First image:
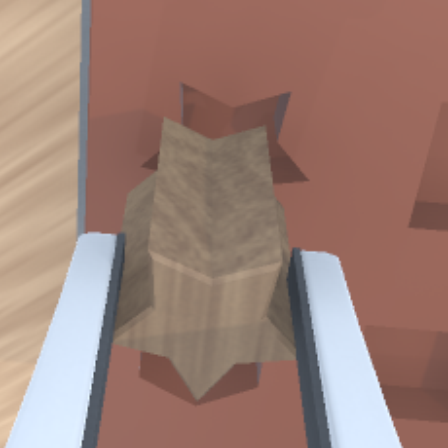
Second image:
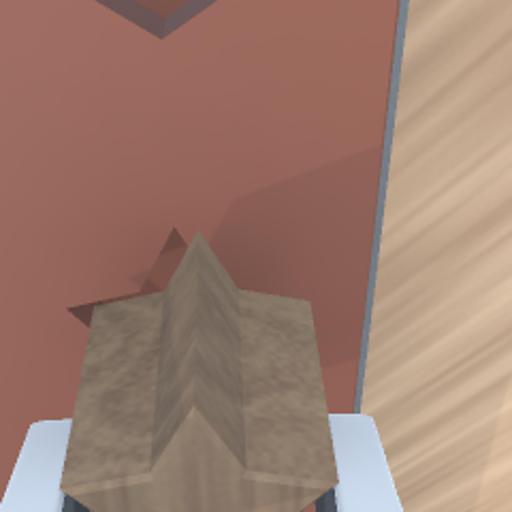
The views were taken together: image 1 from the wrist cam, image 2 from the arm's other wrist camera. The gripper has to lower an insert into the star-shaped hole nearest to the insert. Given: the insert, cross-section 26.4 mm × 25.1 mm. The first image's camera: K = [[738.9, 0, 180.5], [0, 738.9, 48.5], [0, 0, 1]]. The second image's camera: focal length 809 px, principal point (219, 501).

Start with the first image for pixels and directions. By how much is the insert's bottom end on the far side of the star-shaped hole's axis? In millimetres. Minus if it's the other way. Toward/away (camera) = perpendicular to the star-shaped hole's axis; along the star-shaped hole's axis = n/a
2.8
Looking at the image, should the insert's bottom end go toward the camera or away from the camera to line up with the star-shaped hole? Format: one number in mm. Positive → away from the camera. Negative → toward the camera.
-2.8
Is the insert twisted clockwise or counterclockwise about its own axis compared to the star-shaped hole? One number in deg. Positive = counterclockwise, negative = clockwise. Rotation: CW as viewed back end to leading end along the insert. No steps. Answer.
0.0
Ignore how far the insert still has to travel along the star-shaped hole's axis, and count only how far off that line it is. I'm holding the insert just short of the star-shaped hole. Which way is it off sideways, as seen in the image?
Left.
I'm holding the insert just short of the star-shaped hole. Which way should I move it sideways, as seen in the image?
Right.
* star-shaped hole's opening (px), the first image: (227, 150)
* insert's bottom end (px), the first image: (208, 177)
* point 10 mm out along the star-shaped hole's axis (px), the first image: (228, 186)
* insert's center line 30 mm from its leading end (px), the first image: (206, 310)
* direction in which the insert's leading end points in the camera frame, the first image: [0.04, -0.42, 0.91]
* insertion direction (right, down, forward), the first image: [0.04, -0.44, 0.90]
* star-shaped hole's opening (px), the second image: (181, 337)
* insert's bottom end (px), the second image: (203, 331)
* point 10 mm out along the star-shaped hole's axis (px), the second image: (179, 382)
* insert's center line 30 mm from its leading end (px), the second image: (200, 499)
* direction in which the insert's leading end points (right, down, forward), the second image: [-0.01, -0.71, 0.71]
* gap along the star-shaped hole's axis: 3.6 mm
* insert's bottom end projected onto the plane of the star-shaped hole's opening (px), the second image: (203, 316)
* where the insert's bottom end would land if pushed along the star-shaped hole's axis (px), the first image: (208, 164)
